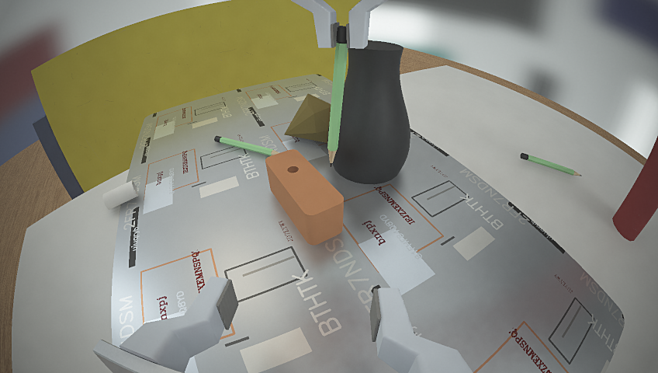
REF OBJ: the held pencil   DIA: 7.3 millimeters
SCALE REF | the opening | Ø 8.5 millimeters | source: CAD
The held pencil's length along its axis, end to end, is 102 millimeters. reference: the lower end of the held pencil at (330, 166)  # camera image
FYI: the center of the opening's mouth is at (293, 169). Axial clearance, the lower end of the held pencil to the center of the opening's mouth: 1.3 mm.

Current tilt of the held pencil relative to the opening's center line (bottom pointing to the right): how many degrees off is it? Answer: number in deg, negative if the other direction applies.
-4
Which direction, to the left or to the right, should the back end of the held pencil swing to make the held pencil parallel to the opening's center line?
left
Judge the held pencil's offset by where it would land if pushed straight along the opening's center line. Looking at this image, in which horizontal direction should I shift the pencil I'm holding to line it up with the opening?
To the left.
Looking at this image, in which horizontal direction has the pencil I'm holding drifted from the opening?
To the right.
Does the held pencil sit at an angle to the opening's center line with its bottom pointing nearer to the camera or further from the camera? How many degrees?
1° further
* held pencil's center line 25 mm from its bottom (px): (333, 138)
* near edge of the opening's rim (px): (292, 172)
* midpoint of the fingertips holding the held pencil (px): (343, 45)
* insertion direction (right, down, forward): [0.01, 0.77, 0.64]
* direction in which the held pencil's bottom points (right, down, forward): [-0.07, 0.75, 0.65]
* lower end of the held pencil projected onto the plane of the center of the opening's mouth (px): (330, 168)
